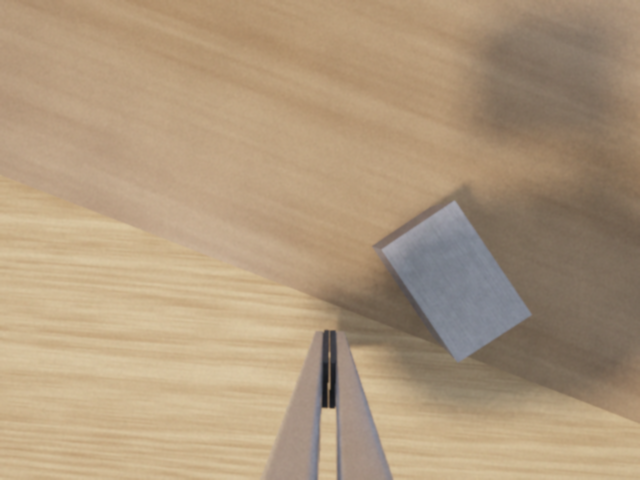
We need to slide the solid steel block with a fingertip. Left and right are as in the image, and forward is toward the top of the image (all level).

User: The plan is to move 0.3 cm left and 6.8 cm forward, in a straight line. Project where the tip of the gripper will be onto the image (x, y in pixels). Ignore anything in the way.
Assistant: (319, 153)

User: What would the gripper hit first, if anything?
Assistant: Nothing
